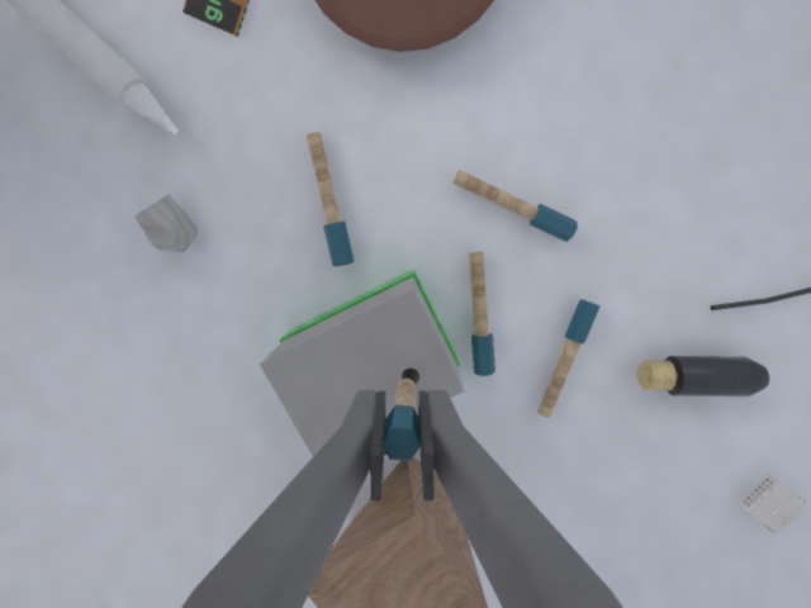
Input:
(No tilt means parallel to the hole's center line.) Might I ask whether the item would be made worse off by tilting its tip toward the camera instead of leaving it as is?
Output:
No
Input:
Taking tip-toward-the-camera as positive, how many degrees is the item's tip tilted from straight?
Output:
-6.6 degrees
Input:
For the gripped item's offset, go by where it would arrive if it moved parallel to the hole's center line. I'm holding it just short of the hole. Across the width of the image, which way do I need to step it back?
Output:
To the right.
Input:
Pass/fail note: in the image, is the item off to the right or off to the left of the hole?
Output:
Off to the left
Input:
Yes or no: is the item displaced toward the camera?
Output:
No
